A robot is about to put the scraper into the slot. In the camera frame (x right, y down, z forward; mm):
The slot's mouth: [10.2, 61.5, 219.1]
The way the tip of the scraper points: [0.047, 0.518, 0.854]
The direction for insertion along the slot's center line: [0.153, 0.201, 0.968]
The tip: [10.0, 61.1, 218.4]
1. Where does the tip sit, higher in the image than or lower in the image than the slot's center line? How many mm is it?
0 mm
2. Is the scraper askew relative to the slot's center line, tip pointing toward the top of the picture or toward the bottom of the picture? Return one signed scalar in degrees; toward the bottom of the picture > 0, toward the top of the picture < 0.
+19
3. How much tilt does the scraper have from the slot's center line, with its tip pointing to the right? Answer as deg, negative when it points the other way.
-6
